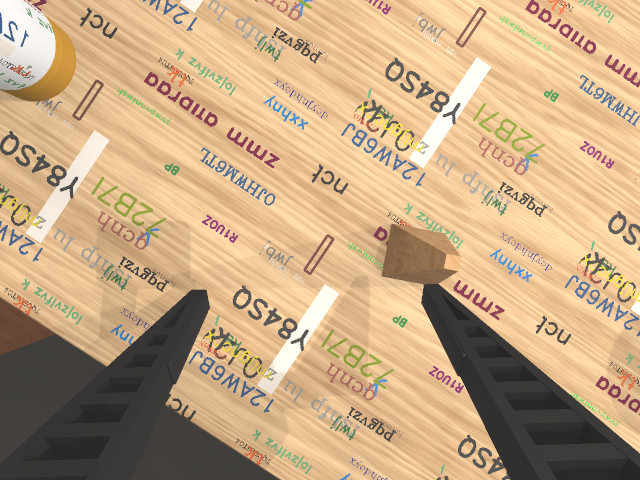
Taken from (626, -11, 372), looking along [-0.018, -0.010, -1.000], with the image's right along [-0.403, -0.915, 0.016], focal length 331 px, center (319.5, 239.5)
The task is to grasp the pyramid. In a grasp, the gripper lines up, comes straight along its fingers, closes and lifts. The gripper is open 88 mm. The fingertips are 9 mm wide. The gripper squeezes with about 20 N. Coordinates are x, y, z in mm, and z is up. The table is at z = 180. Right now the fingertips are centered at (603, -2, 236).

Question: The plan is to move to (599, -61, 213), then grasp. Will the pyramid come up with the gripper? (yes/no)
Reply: yes

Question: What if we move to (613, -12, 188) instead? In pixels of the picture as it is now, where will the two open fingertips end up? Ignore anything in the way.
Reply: (246, 257) and (404, 254)
